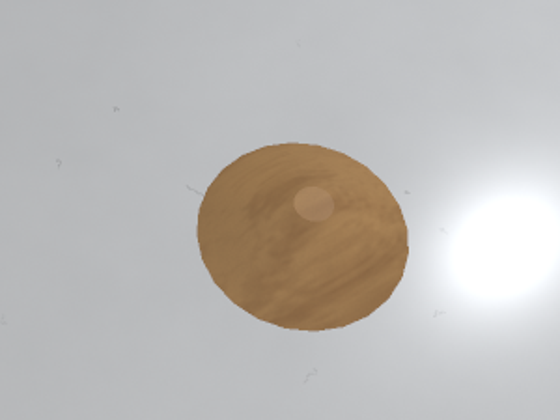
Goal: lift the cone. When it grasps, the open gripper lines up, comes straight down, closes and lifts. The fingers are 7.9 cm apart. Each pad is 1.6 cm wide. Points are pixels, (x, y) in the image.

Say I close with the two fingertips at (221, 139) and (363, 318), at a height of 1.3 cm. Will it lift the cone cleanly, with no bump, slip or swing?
No
